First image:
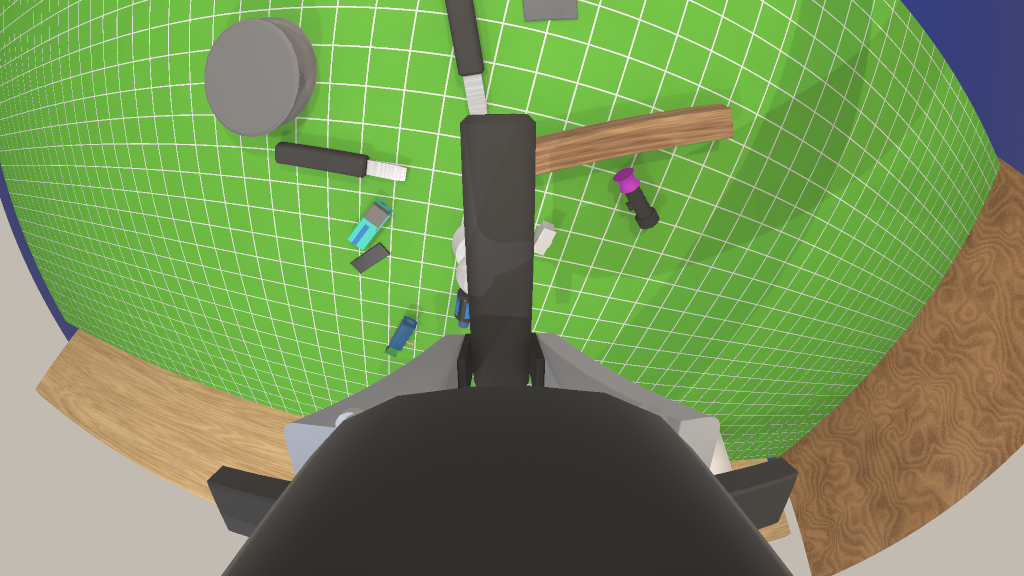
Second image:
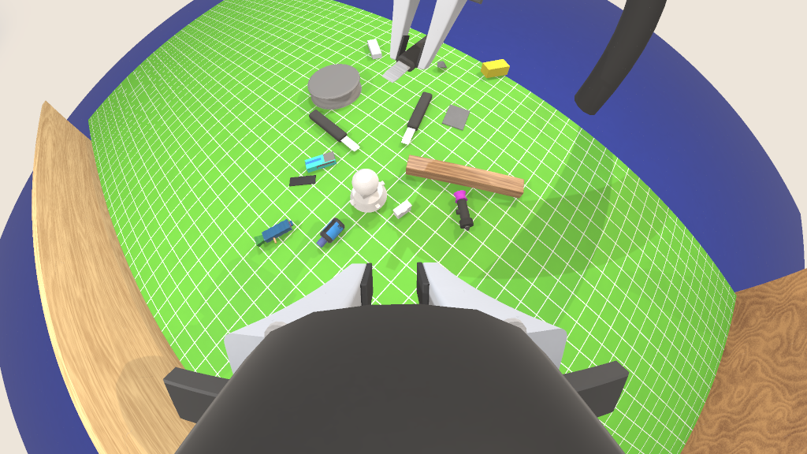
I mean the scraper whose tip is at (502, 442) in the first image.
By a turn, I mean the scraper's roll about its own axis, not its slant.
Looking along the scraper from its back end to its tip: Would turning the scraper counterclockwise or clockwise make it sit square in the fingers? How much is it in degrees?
Clockwise, 14°
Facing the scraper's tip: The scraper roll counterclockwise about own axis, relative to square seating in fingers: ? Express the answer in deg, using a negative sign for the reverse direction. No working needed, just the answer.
-14
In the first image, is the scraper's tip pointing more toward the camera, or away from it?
Away
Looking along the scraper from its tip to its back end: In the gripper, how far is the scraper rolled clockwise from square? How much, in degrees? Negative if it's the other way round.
14
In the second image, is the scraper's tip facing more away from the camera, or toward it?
Toward
